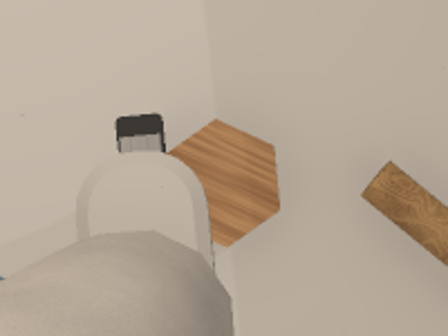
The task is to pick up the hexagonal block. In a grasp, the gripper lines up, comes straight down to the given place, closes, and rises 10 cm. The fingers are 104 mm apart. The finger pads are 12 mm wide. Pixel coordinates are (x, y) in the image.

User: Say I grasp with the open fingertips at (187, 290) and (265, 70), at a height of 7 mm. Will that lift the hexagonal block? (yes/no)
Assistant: yes
